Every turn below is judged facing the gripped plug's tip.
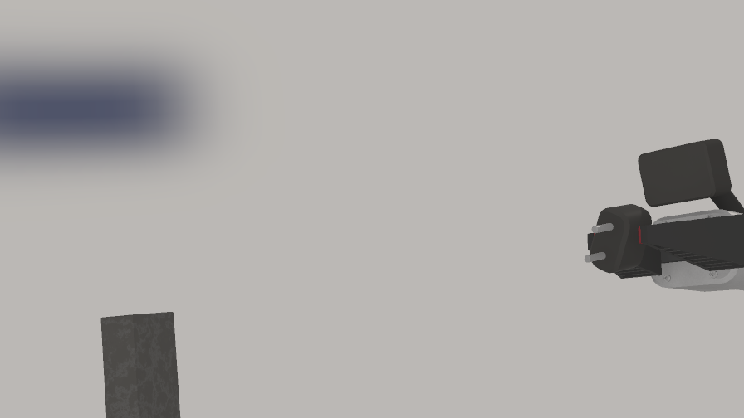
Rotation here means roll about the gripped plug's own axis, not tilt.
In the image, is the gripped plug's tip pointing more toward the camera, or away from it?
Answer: Toward
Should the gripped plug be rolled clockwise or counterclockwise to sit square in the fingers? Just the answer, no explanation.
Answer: Counterclockwise
